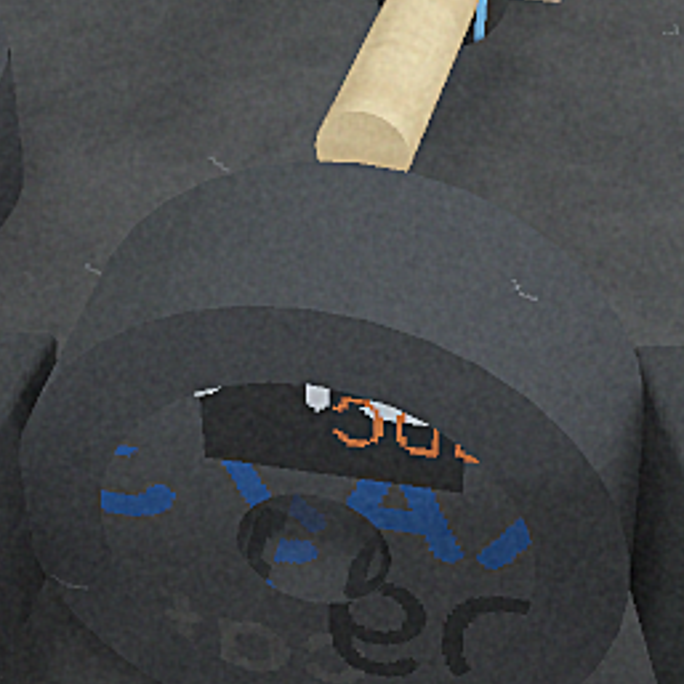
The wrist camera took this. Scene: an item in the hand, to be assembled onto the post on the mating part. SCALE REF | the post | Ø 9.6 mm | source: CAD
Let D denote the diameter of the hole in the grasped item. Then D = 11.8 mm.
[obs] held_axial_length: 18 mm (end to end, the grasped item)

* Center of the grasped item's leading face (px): (359, 390)
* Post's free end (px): (362, 153)
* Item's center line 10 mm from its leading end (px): (335, 474)
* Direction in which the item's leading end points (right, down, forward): [0.21, -0.62, 0.75]
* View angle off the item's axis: 43°
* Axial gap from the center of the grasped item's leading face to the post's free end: 33.8 mm
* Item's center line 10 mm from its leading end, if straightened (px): (327, 473)
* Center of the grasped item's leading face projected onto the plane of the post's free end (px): (447, 166)

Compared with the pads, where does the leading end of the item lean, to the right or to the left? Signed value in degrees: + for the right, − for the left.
9

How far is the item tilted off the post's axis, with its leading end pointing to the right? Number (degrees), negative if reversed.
-4
